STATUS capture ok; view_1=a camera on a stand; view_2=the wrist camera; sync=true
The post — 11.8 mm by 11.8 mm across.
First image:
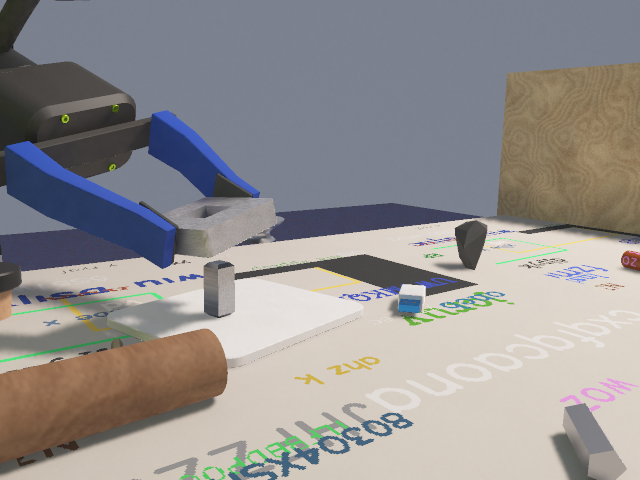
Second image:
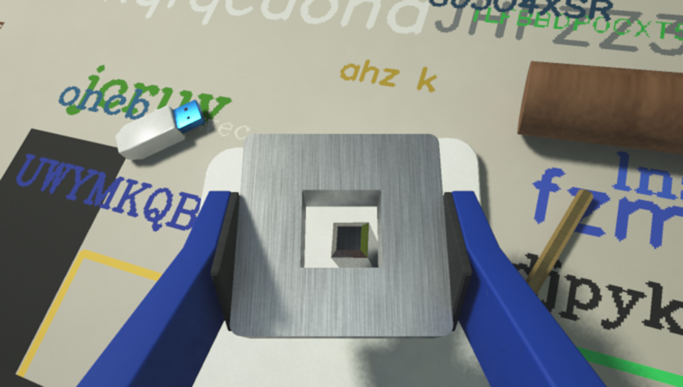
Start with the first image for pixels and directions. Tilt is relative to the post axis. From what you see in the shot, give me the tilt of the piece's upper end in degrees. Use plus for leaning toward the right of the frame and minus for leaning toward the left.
-11°
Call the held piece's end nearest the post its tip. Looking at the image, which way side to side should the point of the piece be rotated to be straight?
Left
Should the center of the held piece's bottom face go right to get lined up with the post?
yes
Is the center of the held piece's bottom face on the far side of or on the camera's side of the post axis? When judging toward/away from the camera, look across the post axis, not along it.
far side
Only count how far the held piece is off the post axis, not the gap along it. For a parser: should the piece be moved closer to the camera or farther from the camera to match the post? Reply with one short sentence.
It should be moved closer to the camera.
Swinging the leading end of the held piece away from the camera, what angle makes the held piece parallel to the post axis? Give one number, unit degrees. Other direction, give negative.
-6
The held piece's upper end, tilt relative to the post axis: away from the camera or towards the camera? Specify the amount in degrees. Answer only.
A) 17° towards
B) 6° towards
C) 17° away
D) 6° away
B
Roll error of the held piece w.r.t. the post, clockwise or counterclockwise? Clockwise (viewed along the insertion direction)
counterclockwise
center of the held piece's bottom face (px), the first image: (210, 236)
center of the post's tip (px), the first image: (218, 262)
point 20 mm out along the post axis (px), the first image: (218, 225)
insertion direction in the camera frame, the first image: [-0.02, 0.98, 0.18]
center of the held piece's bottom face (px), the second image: (341, 241)
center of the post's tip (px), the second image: (348, 237)
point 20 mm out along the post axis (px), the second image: (335, 215)
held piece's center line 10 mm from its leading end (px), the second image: (341, 231)
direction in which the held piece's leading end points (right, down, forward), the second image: [0.00, 0.33, 0.94]
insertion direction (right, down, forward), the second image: [0.20, 0.38, 0.90]
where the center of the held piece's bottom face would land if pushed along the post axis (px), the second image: (350, 254)
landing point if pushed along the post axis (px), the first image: (211, 261)
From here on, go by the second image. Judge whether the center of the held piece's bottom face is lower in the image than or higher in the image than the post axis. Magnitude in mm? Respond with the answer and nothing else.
lower, 5.3 mm
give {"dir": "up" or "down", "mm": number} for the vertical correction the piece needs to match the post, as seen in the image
{"dir": "up", "mm": 5.3}
